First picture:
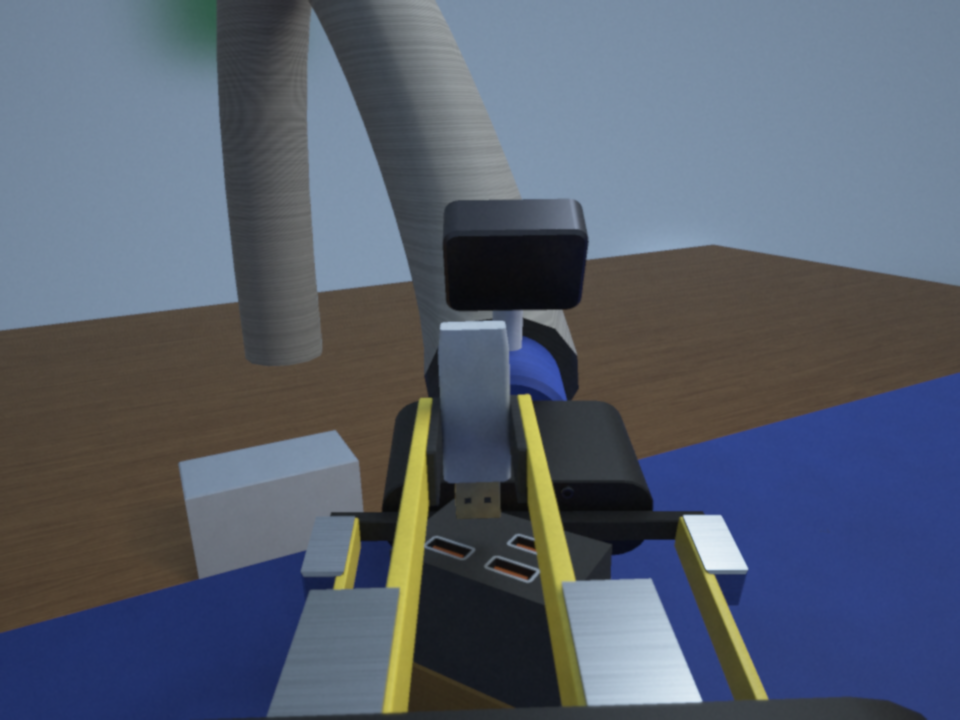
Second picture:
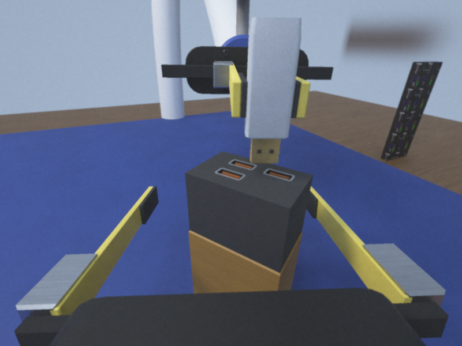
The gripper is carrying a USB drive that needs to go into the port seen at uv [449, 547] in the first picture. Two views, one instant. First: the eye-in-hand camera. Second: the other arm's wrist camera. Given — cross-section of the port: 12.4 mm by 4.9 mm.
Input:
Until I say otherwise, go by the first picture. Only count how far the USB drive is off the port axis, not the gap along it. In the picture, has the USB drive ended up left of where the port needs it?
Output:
No
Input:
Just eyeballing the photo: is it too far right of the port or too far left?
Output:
It's too far right.
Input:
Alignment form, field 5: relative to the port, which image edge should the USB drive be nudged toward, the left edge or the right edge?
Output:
Left edge
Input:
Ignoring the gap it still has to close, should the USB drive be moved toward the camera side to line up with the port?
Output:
Yes
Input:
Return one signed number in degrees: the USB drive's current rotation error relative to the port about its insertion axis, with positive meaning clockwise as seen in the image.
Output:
-33
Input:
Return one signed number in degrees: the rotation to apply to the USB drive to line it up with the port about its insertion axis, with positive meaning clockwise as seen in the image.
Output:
33
